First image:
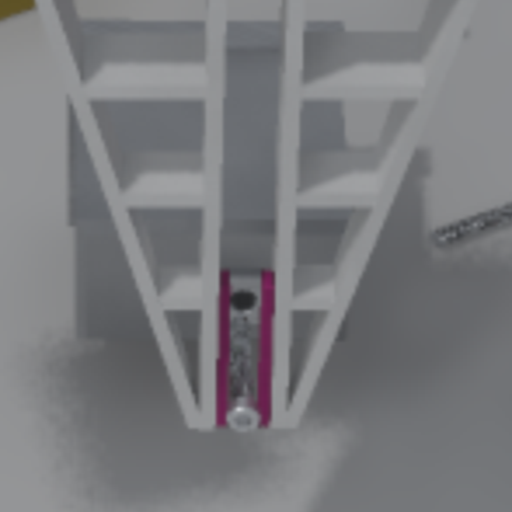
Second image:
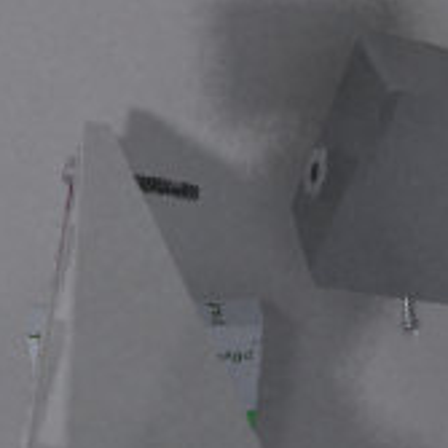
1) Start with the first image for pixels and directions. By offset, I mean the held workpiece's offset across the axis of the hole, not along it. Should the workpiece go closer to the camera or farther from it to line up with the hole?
Farther
